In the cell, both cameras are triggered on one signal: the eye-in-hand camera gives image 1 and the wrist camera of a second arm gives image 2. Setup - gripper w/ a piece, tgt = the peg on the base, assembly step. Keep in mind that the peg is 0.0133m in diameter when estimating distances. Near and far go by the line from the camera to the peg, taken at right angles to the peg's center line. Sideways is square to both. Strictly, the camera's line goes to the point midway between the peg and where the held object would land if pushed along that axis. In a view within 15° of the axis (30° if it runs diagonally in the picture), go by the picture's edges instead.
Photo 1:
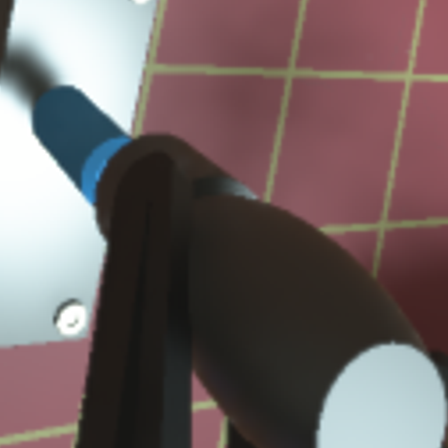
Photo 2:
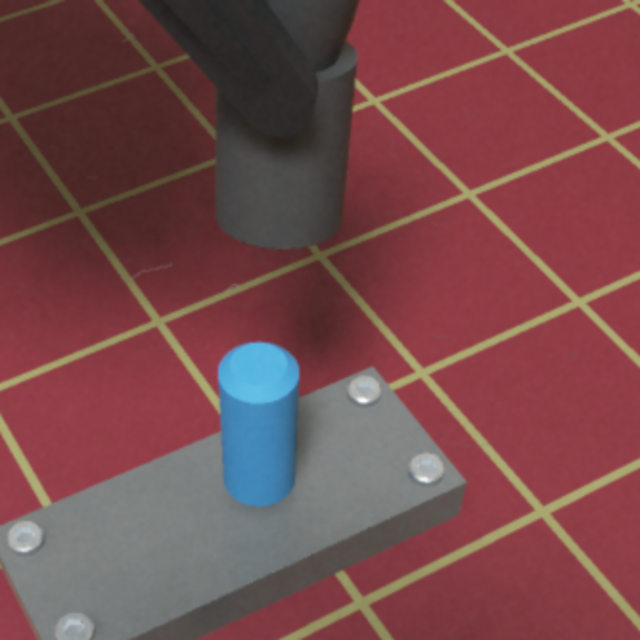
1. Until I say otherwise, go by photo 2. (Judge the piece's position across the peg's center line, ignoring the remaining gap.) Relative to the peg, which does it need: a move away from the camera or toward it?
toward

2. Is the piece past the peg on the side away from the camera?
Yes

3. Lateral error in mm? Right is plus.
3.1 mm

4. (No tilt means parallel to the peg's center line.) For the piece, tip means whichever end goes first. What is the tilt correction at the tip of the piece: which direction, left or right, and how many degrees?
Right, 2°

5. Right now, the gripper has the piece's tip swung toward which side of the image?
Left

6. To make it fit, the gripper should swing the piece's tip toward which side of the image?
Right

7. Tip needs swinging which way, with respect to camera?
Away from the camera.
